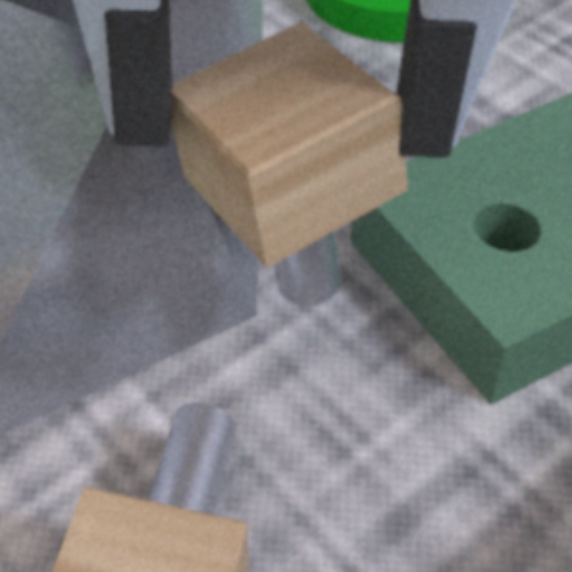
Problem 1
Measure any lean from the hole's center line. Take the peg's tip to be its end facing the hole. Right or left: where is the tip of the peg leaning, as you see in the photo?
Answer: right

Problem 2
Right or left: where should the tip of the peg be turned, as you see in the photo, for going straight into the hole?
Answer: left

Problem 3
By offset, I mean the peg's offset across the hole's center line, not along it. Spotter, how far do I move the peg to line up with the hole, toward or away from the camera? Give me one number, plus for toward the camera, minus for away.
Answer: -24.2 mm

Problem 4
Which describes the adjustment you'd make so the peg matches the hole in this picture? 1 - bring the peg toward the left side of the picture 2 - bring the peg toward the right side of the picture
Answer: 2
